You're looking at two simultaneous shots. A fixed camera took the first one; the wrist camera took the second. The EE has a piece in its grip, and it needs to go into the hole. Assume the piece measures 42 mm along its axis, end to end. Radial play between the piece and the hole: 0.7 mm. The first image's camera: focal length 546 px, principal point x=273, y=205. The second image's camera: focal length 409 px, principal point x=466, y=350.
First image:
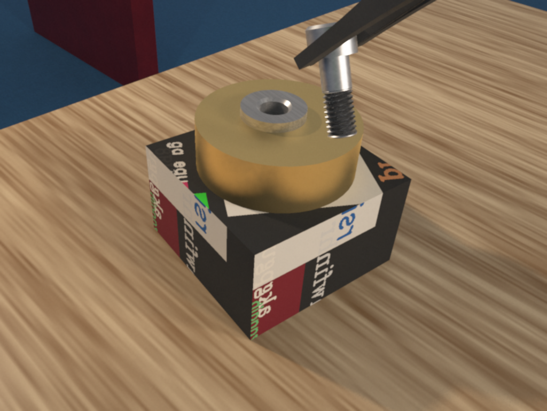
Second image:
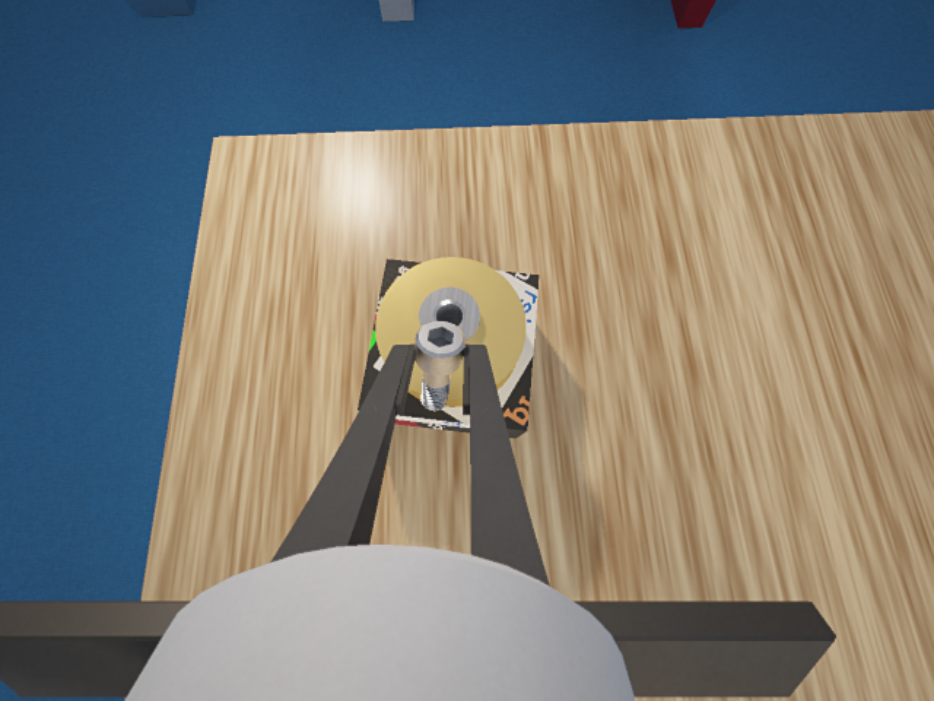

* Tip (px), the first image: x=342, y=135
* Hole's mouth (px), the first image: x=274, y=105
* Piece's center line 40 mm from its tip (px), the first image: x=330, y=29
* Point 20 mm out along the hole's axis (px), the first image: x=276, y=64
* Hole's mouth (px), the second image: x=449, y=315
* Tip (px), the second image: x=434, y=400
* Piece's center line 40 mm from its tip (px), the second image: x=440, y=340
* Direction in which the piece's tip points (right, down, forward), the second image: [-0.12, 0.65, 0.75]
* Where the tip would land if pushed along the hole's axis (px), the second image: x=435, y=403
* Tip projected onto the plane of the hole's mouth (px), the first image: x=339, y=153
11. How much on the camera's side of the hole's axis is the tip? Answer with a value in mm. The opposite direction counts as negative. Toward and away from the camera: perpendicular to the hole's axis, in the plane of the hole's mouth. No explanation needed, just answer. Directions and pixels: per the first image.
33
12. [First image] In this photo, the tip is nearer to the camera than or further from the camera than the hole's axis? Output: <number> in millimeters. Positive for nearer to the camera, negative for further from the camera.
33
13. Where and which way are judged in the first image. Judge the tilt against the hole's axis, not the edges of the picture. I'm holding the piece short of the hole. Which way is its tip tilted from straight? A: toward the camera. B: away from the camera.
A
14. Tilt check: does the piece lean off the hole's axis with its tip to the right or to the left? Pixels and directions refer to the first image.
Right
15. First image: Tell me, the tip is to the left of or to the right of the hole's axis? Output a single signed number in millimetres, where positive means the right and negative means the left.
30
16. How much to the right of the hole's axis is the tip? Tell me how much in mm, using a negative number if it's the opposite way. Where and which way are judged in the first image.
30
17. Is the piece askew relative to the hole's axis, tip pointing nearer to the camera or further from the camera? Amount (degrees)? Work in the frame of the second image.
Nearer, 22 degrees
